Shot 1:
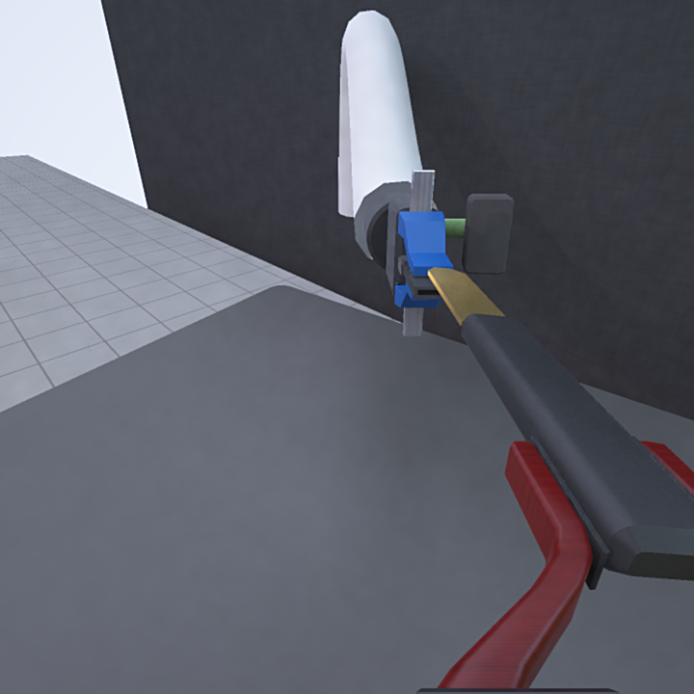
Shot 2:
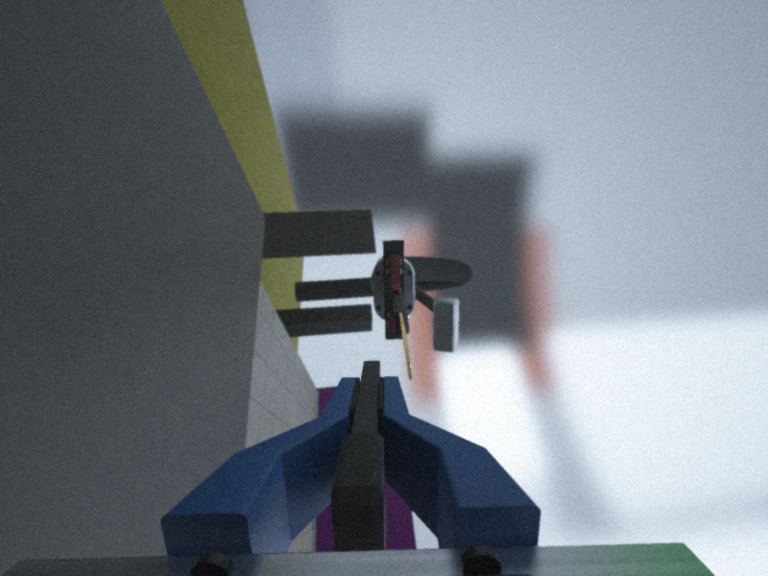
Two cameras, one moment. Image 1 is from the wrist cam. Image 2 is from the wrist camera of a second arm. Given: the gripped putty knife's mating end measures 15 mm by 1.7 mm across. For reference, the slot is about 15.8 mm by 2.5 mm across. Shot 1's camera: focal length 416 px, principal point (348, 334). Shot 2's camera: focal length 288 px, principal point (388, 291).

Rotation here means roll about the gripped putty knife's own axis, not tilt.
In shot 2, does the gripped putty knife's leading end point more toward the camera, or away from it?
toward
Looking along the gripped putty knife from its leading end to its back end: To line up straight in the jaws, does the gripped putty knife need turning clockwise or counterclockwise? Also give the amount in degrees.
6.1° clockwise
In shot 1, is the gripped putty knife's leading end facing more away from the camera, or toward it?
away
